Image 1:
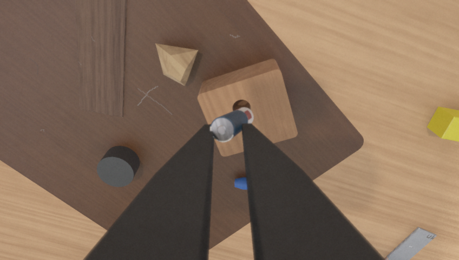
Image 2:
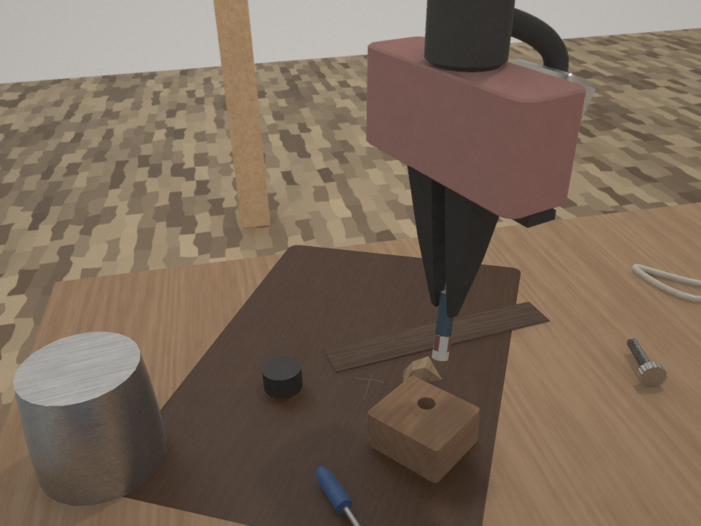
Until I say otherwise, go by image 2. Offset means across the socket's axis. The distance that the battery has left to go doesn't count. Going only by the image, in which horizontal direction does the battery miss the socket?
Rightward
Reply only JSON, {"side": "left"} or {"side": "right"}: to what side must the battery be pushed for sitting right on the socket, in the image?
{"side": "left"}
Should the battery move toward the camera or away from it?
toward
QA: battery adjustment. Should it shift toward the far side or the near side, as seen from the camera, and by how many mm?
Near side, 4.8 mm
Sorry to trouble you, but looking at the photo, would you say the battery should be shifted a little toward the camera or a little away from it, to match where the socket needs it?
toward
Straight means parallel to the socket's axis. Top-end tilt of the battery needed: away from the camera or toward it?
The top end needs tilting 21° toward the camera.
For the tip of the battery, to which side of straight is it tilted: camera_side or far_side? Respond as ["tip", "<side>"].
["tip", "camera_side"]
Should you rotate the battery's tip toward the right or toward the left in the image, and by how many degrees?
Toward the right, 6°
